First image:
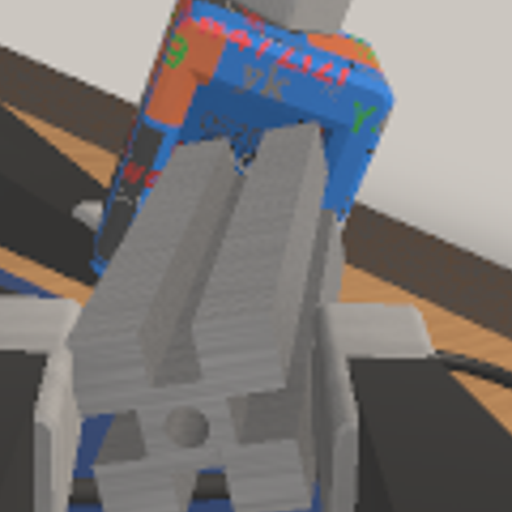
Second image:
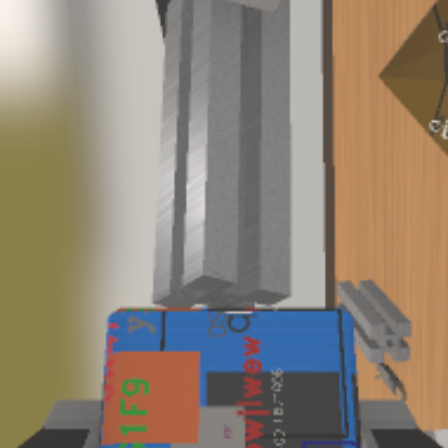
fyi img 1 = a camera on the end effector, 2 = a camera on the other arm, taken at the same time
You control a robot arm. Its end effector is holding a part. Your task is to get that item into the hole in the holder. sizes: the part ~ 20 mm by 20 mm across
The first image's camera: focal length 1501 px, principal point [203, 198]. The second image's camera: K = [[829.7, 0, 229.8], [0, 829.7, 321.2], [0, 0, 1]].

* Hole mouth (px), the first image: [240, 175]
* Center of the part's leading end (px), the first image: [261, 201]
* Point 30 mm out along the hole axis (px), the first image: [245, 248]
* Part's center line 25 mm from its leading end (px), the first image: [241, 261]
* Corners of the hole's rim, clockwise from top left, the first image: [197, 86], [334, 134], [281, 262], [148, 215]
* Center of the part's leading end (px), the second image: [220, 300]
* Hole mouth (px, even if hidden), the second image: [222, 342]
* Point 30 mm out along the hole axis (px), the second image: [223, 208]
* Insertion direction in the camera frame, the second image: [0.00, 0.90, -0.43]
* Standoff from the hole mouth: 10 mm
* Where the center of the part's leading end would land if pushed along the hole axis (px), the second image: [220, 347]
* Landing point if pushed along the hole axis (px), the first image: [258, 178]

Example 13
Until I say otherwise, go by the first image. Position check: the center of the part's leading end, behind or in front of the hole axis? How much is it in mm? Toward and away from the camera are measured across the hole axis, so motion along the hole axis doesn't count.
1 mm behind

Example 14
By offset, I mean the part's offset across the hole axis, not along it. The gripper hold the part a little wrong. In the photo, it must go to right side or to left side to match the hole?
Left side

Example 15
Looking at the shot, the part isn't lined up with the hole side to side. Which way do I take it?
Left

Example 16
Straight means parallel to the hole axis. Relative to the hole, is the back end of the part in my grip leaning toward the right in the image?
No

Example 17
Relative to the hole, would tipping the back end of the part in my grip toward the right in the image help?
Yes

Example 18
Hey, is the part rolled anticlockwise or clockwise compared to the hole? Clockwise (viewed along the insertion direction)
Anticlockwise

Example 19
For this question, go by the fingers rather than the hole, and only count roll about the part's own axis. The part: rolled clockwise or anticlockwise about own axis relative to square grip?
Anticlockwise

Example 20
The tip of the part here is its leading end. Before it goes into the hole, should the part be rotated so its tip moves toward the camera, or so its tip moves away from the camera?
It should be rotated so its tip moves toward the camera.

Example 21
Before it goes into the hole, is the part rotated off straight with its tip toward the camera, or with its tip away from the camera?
It's rotated with its tip away from the camera.

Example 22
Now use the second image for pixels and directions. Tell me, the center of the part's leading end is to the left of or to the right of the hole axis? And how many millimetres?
0 mm

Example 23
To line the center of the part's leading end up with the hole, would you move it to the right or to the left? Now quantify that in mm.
0 mm
